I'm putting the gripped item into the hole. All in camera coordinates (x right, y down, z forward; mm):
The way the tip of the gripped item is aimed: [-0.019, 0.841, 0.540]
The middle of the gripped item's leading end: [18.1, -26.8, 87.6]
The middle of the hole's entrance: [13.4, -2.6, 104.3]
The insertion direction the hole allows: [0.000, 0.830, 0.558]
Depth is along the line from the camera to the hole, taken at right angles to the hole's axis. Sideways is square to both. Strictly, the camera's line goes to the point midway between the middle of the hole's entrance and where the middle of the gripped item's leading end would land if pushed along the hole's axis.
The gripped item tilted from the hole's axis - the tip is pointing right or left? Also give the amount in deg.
Left, 1 degree
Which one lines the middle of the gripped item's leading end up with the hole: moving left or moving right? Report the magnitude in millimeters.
Left, 4.7 mm
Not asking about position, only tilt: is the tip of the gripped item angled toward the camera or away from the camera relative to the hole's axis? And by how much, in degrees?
Toward, 1 degree
